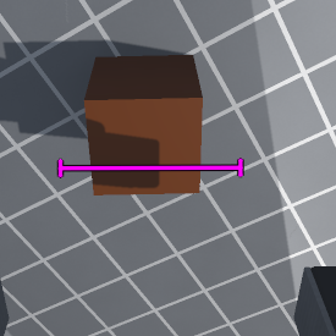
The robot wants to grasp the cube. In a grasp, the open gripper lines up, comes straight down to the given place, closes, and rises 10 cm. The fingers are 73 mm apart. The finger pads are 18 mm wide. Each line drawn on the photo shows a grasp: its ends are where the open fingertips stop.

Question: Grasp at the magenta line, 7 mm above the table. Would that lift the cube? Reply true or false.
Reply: false
